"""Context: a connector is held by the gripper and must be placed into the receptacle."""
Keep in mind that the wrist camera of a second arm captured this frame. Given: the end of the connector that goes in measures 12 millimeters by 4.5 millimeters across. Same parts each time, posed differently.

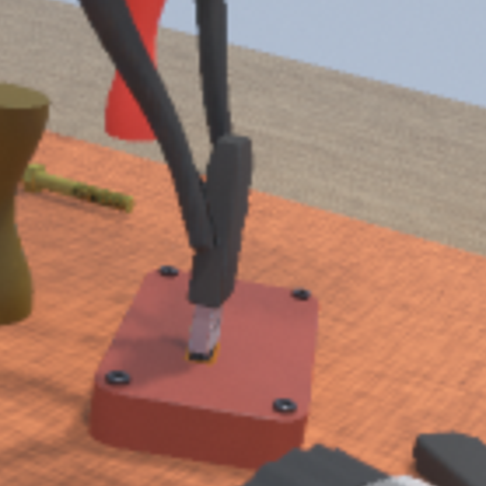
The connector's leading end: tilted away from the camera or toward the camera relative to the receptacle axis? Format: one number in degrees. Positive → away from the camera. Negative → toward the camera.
-3
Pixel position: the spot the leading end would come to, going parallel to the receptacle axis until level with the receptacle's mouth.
[202, 351]

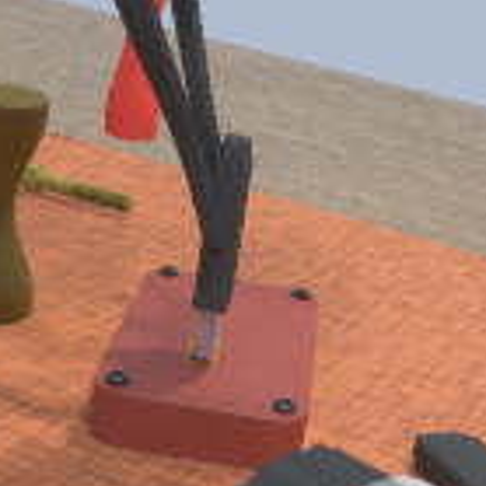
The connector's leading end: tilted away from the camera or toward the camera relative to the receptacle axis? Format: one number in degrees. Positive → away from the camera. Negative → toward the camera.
-1
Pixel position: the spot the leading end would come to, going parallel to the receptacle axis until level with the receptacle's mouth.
[204, 360]

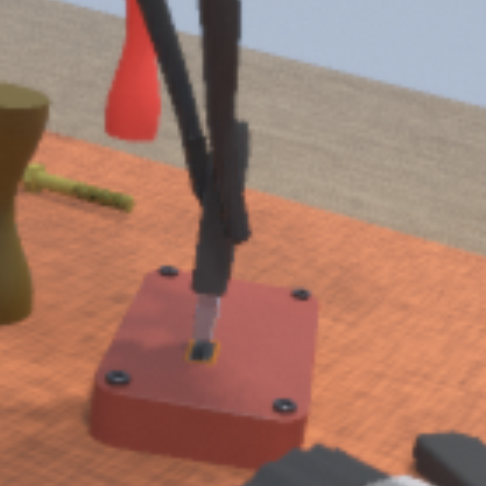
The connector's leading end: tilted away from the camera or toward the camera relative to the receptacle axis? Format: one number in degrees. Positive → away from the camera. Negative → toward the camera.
0
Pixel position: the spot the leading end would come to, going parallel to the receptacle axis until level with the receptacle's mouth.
[201, 350]

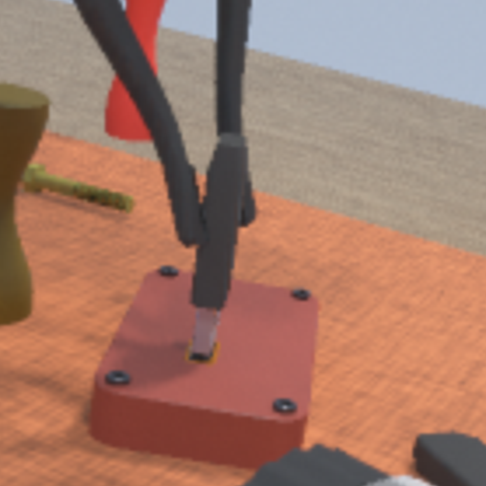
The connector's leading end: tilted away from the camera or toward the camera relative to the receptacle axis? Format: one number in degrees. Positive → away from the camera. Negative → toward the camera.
0
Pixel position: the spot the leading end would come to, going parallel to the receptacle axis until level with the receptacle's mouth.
[202, 351]

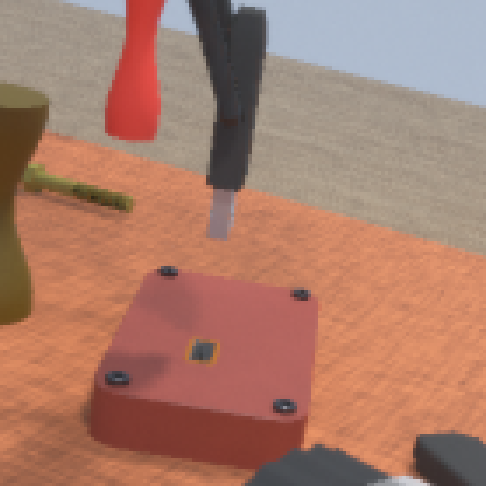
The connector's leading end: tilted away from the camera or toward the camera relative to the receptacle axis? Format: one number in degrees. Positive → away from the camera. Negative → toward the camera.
0
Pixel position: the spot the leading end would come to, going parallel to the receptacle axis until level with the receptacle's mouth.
[202, 351]

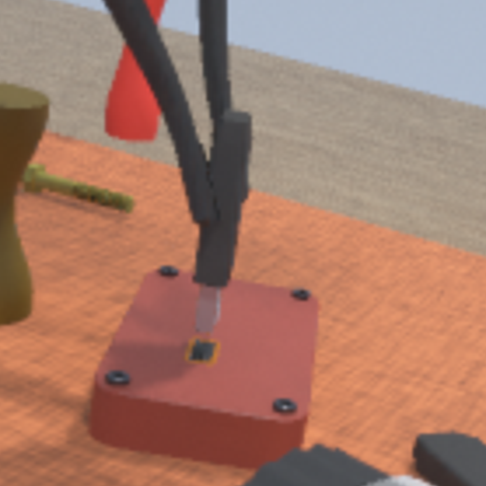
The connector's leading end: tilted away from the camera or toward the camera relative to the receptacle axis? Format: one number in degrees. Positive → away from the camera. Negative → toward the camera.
0
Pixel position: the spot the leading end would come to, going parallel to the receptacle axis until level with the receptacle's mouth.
[202, 351]

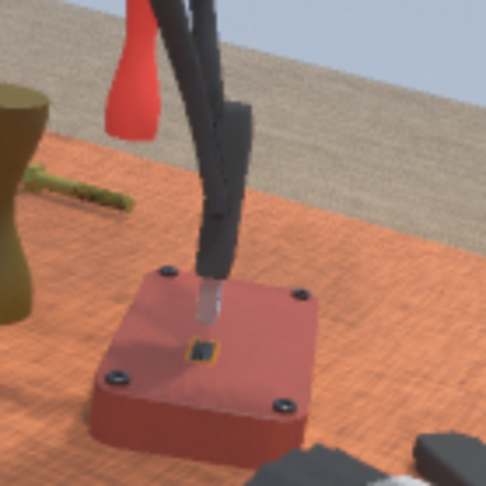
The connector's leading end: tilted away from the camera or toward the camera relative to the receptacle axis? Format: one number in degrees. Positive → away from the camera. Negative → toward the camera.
0
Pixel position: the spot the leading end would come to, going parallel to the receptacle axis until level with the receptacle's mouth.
[202, 351]

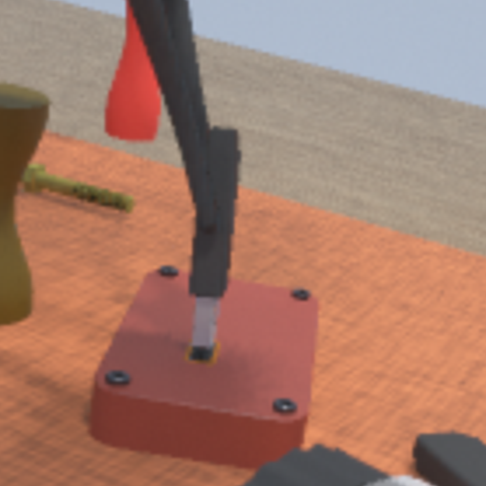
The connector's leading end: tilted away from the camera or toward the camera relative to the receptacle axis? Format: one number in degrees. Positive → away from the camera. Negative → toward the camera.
-9
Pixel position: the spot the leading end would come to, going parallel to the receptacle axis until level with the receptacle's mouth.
[201, 353]
